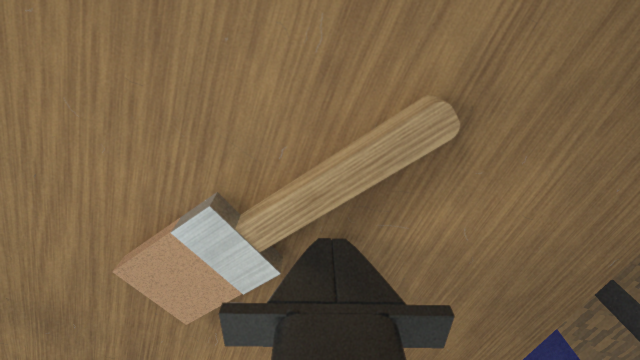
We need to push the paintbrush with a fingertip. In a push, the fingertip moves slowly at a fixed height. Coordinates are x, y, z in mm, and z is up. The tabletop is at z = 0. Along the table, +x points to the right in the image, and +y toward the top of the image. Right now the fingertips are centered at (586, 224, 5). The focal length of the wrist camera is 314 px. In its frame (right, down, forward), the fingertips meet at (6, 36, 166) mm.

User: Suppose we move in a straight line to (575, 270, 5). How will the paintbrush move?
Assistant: It slides, and turns counterclockwise by about 20° (seen from above).
